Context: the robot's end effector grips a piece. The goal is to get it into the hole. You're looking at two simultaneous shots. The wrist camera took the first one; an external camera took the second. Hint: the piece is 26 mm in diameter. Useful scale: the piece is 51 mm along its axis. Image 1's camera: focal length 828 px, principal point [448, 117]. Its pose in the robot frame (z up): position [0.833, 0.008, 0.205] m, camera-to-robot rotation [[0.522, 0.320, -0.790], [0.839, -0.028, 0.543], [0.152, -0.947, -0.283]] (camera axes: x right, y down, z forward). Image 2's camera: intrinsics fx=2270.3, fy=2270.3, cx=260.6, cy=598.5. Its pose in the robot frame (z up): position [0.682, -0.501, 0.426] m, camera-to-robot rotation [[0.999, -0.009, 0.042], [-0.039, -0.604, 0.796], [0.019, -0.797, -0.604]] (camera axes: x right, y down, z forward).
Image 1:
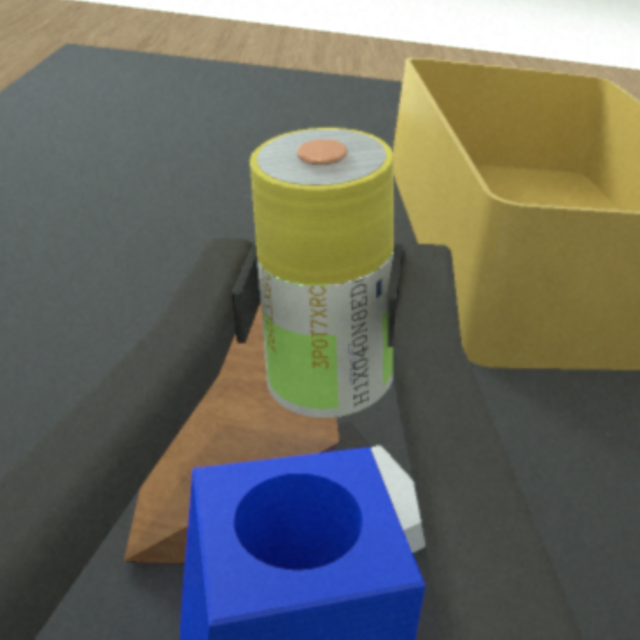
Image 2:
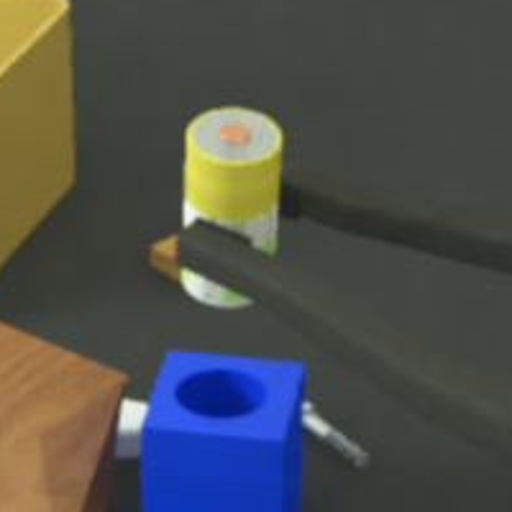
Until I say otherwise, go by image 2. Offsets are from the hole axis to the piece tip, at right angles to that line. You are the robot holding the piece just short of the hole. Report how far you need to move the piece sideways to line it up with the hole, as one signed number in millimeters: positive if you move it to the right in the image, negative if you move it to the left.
-1.5 mm
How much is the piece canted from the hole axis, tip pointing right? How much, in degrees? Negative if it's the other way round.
-2
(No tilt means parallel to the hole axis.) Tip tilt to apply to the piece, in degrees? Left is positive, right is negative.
-2°
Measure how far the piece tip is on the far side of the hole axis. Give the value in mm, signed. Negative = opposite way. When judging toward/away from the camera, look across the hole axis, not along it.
2.4
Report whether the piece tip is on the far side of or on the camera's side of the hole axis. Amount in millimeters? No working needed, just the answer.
2.4 mm to the far side
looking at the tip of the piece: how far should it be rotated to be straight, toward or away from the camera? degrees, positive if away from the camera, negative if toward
-10°
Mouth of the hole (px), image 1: [299, 518]
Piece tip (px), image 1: [331, 373]
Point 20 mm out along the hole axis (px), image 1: [308, 442]
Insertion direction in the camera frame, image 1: [-0.15, 0.95, 0.28]
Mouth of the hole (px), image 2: [221, 393]
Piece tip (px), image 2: [227, 279]
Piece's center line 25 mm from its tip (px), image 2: [230, 209]
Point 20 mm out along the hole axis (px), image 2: [221, 335]
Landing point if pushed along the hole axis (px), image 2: [226, 389]
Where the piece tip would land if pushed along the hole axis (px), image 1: [312, 520]
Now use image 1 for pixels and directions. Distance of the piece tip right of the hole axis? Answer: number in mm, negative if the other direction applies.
2.9
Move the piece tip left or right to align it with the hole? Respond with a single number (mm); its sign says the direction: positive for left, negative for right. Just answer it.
2.9
